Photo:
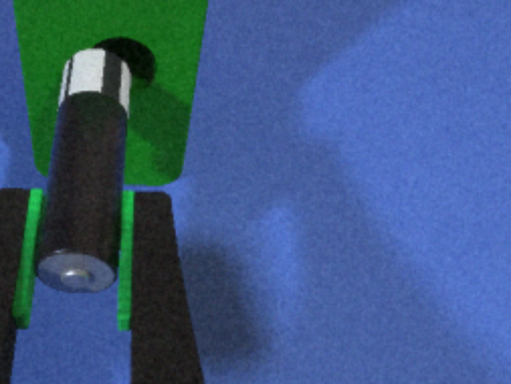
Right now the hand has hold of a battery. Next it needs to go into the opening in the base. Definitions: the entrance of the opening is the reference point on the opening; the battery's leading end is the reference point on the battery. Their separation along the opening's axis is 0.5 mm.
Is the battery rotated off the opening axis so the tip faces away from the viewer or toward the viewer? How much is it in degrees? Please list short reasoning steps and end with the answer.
If it were straight, the battery would be seen about 38° from end-on
It's seen about 41° from end-on
Its rear end leans 41 - 38 = 3° away from the viewer, so its tip points toward the viewer
=> Toward, 3°

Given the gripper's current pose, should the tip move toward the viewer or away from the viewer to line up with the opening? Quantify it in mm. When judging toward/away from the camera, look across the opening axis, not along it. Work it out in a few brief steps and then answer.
Tip at (97, 75), opening at (120, 68)
Gap along the axis ≈ 0.5 mm
Pushed straight in, it lands at (97, 73)
Its miss has a component of 7.5 px away from the viewer
Scale that way ≈ 3.81 px/mm
Offset = 7.5 / 3.81 = 2.0 mm
=> Toward, 2.0 mm

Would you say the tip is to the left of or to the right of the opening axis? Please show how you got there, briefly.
Tip at (97, 75), opening at (120, 68)
Gap along the axis ≈ 0.5 mm
Pushed straight in, it lands at (97, 73)
Its miss has a component of 23.1 px to the left
Scale that way ≈ 4.67 px/mm
Offset = 23.1 / 4.67 = 4.9 mm
=> Left

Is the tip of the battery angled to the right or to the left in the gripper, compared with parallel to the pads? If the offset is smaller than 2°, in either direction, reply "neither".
neither

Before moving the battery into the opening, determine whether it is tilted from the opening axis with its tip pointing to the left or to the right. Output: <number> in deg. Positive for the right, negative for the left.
1

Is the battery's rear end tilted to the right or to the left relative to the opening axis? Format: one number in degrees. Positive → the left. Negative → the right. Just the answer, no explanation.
1

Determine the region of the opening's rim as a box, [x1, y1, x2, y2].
[84, 36, 157, 97]

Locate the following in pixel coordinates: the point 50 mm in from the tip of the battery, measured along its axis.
(75, 274)

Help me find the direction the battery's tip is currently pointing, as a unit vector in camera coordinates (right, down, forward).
[0.03, -0.83, 0.55]
